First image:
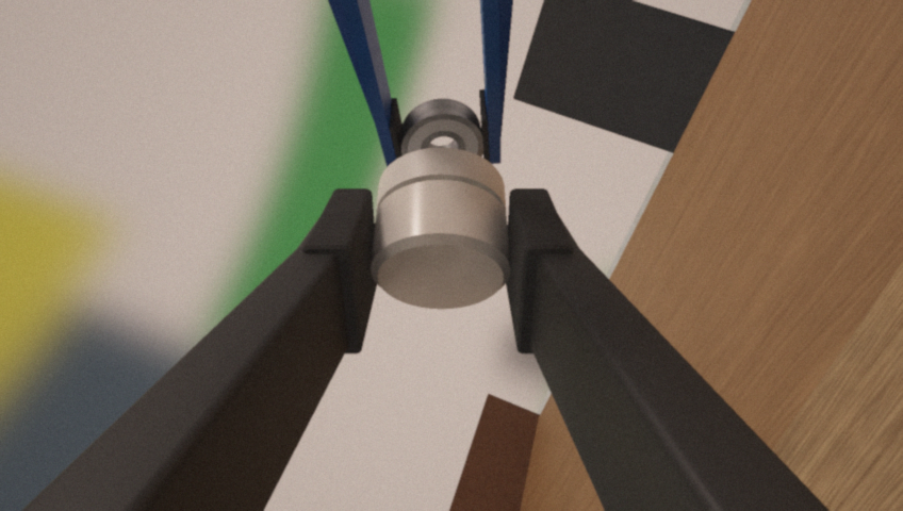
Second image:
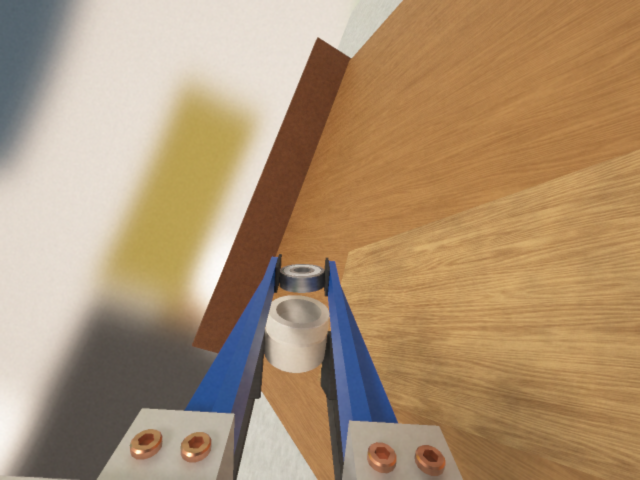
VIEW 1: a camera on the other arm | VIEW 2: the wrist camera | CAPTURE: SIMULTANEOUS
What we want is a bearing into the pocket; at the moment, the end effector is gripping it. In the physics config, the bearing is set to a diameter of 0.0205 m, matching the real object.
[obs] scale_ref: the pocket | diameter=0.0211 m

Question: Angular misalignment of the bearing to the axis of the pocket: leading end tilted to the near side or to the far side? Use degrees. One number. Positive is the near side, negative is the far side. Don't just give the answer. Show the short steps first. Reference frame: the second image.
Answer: Leading end at (302, 284)
10 mm back along its center line: (302, 263)
If it were straight, that would be at (304, 264)
The difference has a component of 1.2 px to the far side
At about 0.9 px/mm, that's 1.2 / 0.9 = 1.3 mm
Its tail end leans asin(1.3 / 10) = 7° that way, so its leading end points to the near side
So: +7
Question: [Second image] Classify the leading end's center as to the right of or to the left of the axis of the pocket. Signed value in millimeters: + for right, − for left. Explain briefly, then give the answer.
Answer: Leading end at (302, 284), pocket at (298, 310)
Gap along the axis ≈ 13.2 mm
Pushed straight in, it lands at (299, 310)
Its miss has a component of 0.4 px right
Scale that way ≈ 2.17 px/mm
Offset = 0.4 / 2.17 = 0.2 mm
So: +0.2
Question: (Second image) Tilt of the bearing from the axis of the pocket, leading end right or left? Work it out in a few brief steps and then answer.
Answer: Leading end at (302, 284)
10 mm back along its center line: (302, 263)
If it were straight, that would be at (304, 264)
The difference has a component of 2.4 px left
At about 2.26 px/mm, that's 2.4 / 2.26 = 1.1 mm
Its tail end leans asin(1.1 / 10) = 6° that way, so its leading end points right
So: Right
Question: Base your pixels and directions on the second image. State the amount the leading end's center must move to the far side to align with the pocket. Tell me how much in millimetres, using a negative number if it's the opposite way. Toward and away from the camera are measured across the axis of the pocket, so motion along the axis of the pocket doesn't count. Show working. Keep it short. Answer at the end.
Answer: The second image: leading end at (302, 284), pocket at (298, 310)
The first image: leading end at (443, 149), pocket at (441, 191)
Let g be the gap along the axis, d the offset away from the second image's camera, and s the offset to the right in the second image
s ≈ 0.2 mm
In the second image it looks 11.3 mm out along the axis: 0.86 g + 0.51 d = 11.3
In the first image it looks 10.1 mm out along the axis: 0.76 g - 0.64 d + 0.09 s = 10.1
Solving: g = 13.2 mm, d = -0.1 mm
So: +0.1
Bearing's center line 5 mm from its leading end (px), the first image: (441, 137)
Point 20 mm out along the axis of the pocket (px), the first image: (442, 130)
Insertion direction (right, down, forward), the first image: [0.00, 0.84, -0.55]
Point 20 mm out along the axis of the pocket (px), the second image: (303, 270)
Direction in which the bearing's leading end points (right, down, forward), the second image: [-0.01, 0.98, 0.18]
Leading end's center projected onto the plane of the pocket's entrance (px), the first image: (442, 191)
